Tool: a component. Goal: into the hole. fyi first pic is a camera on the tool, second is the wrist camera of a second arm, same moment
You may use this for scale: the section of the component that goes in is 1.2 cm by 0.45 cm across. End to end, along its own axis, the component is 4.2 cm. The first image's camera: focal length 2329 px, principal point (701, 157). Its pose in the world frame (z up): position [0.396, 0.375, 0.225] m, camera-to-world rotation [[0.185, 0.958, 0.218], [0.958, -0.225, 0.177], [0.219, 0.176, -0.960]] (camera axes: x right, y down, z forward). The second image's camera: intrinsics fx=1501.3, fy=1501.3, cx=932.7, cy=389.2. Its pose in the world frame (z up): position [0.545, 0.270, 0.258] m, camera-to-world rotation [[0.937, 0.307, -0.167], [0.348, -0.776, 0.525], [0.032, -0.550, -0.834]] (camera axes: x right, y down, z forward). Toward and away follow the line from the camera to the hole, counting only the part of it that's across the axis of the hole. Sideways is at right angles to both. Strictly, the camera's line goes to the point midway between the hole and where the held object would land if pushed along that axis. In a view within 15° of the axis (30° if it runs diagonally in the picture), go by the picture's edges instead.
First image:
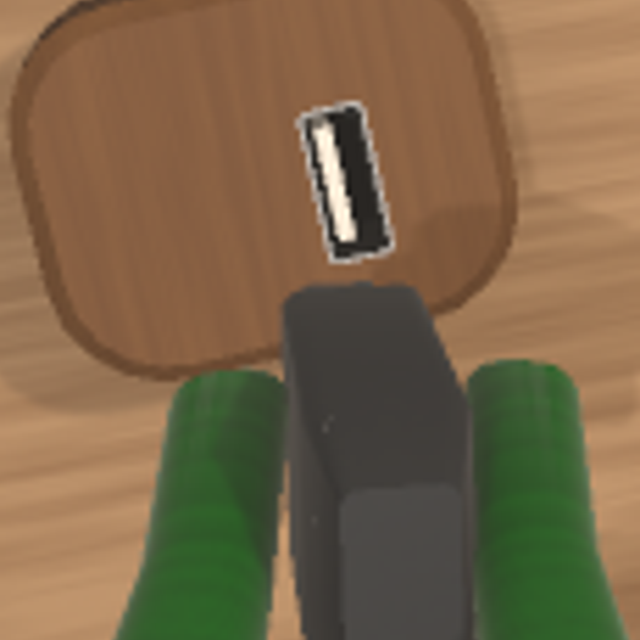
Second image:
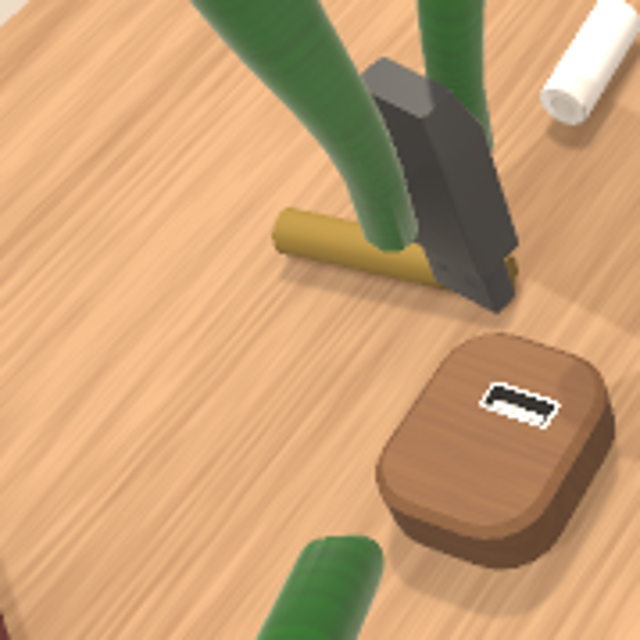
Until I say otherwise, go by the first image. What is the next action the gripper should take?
Twist the component 11° anticlockwise, as seen from its tail end. Shift the component 3.4 mm to the right and 4.6 mm toward the top of the picture. Then push it straight in.
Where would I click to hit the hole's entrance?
(346, 183)
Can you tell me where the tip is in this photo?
(341, 372)
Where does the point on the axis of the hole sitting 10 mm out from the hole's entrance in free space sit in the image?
(355, 207)
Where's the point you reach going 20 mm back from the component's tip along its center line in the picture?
(366, 465)
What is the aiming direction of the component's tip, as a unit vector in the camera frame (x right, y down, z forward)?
[-0.22, -0.18, 0.96]
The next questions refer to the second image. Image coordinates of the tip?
(475, 288)
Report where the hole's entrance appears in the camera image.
(519, 404)
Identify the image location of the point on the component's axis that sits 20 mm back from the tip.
(443, 201)
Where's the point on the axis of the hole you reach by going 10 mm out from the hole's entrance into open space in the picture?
(507, 372)
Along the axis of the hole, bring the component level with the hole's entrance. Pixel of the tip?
(528, 430)
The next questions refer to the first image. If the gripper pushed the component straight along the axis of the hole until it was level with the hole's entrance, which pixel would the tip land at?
(306, 241)
